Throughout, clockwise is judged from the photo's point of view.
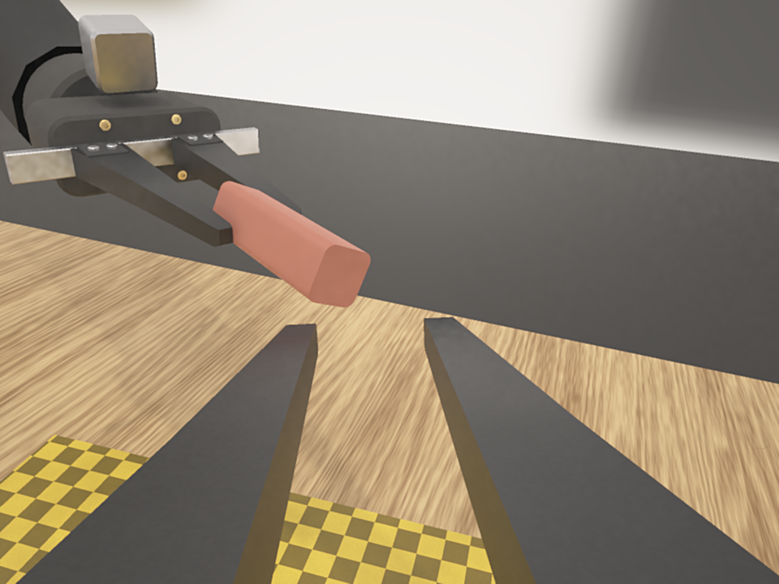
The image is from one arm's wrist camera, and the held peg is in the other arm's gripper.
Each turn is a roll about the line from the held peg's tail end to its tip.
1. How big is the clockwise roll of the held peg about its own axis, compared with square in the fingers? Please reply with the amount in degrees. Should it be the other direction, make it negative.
+25
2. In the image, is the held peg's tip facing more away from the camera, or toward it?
Toward
